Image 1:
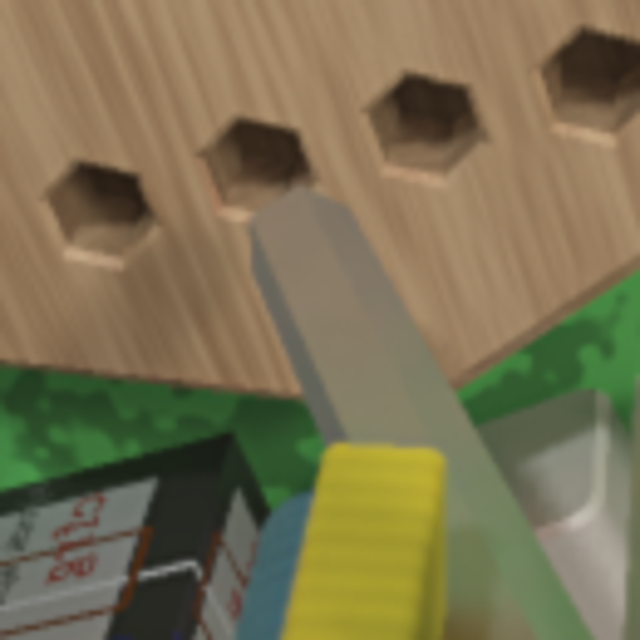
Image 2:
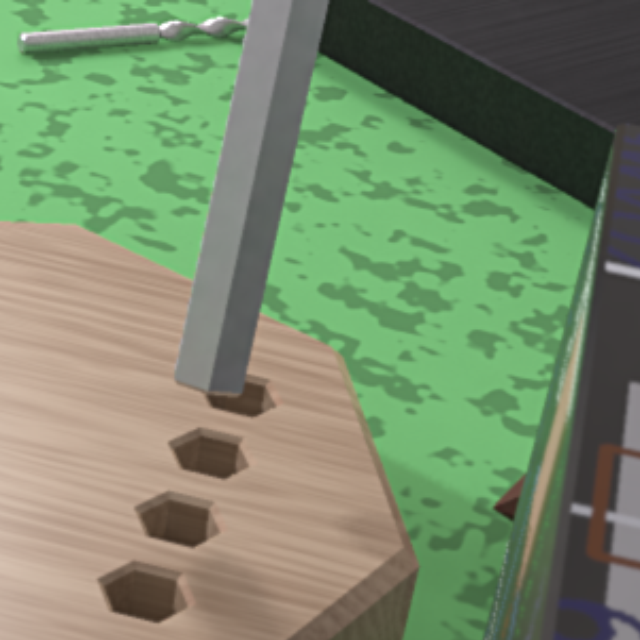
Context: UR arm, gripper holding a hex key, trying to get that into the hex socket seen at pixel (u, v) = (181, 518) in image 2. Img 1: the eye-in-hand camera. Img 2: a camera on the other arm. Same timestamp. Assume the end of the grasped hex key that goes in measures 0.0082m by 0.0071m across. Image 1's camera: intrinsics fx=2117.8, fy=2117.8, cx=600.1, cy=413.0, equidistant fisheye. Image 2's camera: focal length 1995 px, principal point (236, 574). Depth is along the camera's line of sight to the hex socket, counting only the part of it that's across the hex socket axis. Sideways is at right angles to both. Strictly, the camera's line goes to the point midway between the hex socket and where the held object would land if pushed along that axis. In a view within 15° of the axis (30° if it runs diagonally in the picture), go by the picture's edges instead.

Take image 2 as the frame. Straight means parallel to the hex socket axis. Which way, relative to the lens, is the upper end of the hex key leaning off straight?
Away from the lens
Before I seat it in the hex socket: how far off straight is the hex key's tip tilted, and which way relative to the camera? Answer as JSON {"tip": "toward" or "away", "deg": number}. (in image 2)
{"tip": "toward", "deg": 19.9}
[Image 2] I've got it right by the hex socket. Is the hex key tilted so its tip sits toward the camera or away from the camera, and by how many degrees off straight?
Tip toward the camera, 19.9°
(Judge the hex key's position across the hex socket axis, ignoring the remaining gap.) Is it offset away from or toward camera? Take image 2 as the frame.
Away
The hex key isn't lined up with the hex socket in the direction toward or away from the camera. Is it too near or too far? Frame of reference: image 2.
Too far
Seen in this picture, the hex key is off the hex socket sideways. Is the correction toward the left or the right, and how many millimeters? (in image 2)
Toward the left, 0.8 mm
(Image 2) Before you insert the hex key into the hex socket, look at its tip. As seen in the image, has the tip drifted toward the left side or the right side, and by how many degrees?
The left side, 4.1 degrees
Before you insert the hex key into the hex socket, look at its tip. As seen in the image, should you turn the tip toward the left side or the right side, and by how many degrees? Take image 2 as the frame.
The right side, 4.1 degrees
